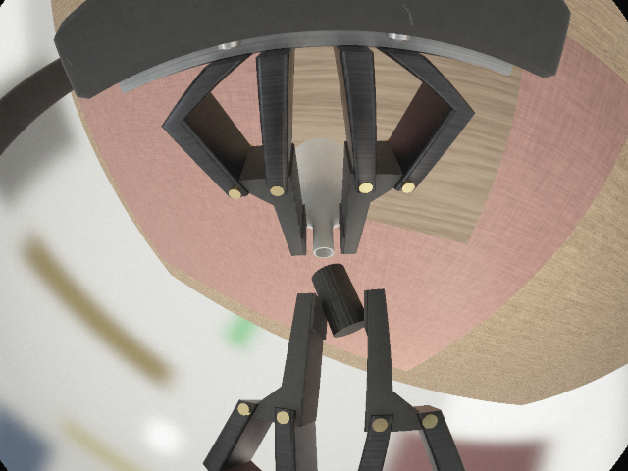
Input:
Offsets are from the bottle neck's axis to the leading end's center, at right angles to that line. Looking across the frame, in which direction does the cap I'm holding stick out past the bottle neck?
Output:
To the right.
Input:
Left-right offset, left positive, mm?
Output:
-1.7 mm
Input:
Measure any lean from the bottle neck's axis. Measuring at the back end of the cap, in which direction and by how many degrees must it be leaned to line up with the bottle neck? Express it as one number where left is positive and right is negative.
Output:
+19°
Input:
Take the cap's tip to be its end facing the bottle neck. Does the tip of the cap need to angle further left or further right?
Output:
Further right
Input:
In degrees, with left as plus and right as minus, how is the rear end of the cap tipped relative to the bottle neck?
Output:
-19°
